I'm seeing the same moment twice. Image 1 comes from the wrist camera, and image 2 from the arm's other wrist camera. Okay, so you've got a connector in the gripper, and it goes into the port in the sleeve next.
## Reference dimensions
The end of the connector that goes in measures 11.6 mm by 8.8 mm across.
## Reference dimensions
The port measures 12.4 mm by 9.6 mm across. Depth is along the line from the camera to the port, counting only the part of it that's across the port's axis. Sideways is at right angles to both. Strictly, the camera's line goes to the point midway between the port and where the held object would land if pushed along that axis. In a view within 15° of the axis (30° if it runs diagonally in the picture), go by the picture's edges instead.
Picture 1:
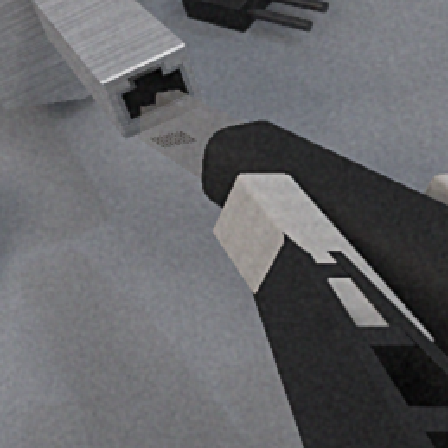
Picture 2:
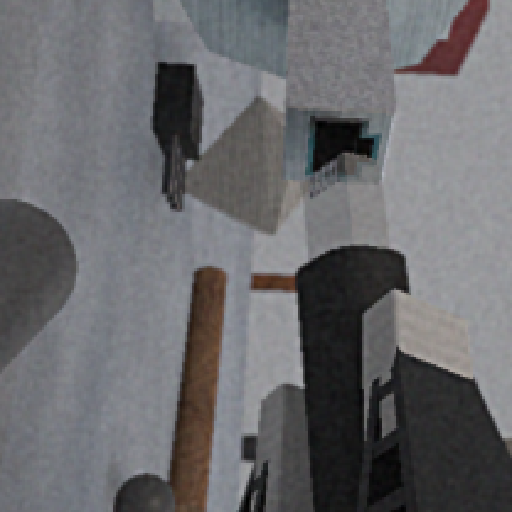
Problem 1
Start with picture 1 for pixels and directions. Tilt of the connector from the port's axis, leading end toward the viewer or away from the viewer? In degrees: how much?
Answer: 2 degrees away
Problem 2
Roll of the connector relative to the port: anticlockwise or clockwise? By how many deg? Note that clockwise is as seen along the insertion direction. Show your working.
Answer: Across its leading end, its midline runs from (163, 139) to (165, 96)
Matched to the port, that would run from (172, 134) to (156, 100)
So it's rolled about 29° clockwise
=> 29 degrees clockwise
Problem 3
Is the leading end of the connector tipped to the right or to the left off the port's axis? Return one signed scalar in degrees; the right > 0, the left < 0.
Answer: -17
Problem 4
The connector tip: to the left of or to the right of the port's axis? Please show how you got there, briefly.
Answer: Leading end at (164, 117), port at (154, 94)
Gap along the axis ≈ 6.2 mm
Pushed straight in, it lands at (145, 97)
Its miss has a component of 8.8 px to the left
Scale that way ≈ 5.08 px/mm
Offset = 8.8 / 5.08 = 1.7 mm
=> Left
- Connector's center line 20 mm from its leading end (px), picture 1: (267, 176)
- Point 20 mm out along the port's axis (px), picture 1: (225, 169)
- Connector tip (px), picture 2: (339, 170)
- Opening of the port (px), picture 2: (336, 148)
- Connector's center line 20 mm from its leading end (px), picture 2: (352, 295)
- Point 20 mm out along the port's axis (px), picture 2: (337, 250)
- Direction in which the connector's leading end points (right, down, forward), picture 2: [-0.11, -0.92, 0.38]
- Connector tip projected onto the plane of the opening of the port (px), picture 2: (338, 140)
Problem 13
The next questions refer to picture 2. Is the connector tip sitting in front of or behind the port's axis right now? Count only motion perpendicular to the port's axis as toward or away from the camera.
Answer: In front
